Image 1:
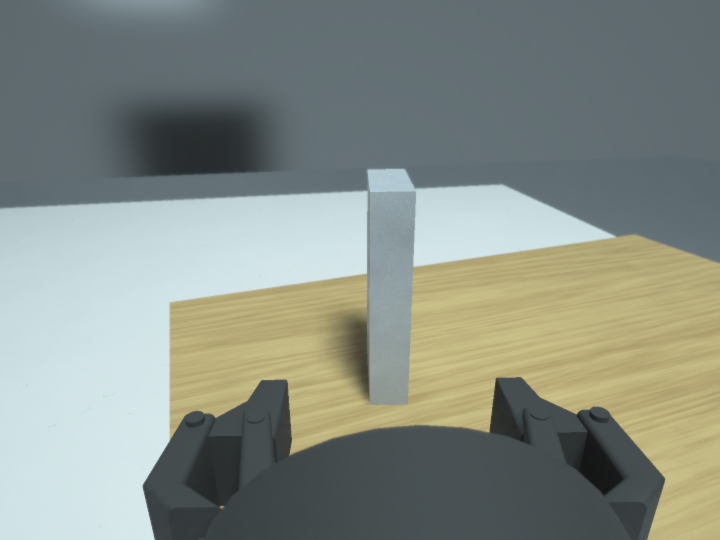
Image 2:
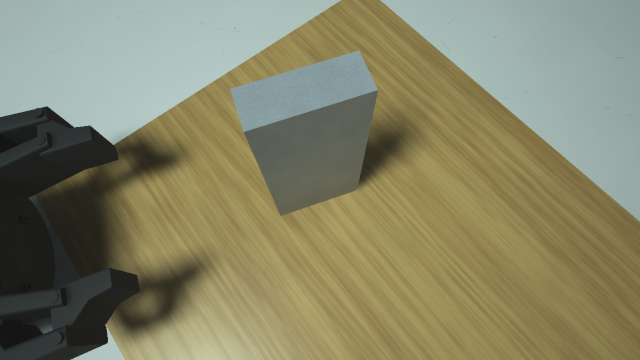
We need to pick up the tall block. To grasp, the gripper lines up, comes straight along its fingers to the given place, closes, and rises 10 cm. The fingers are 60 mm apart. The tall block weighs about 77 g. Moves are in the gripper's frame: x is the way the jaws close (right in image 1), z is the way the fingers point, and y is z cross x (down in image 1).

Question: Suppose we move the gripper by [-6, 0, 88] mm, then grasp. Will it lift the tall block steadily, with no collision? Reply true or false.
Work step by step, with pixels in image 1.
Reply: Open fingertips: [301, 289] and [430, 288]
Their height above the table: 50 mm
Way in: clear.
The fingers overlap it by 20 mm from their tips.
Width at the pads: 22 mm
Once gripped, the pads press on it head-on.
Weight: about 77 g
Center of mass: [387, 285]
The pads can hold that.
Answer: true
